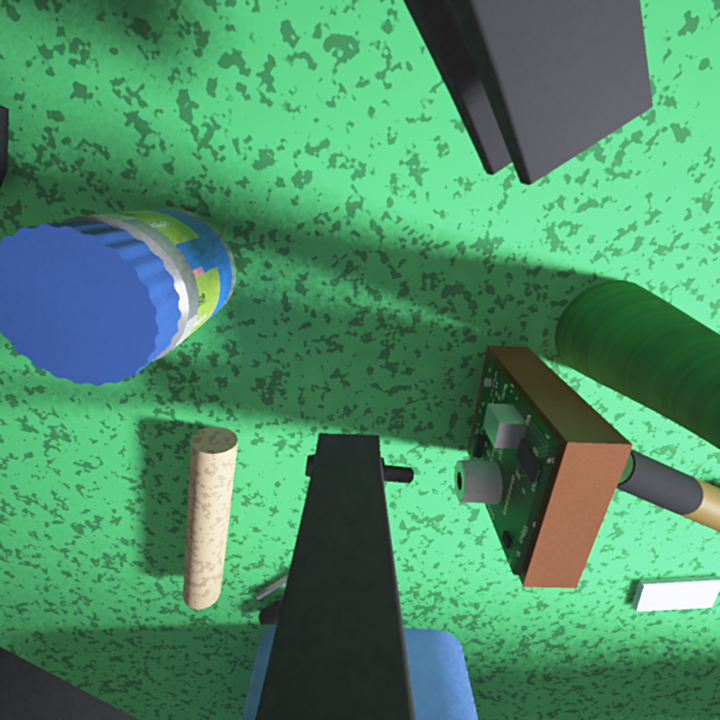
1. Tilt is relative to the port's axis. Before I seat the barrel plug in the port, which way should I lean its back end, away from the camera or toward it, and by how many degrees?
Away from the camera, by 9 degrees.
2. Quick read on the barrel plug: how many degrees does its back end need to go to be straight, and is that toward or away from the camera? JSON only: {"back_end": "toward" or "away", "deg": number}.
{"back_end": "away", "deg": 9}
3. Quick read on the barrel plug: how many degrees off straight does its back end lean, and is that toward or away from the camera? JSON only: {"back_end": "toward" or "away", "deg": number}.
{"back_end": "toward", "deg": 9}
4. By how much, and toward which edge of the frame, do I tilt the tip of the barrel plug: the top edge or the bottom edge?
3° toward the top edge
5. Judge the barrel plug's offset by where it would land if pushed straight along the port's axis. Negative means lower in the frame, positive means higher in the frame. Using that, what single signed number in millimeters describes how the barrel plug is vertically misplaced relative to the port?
+1 mm
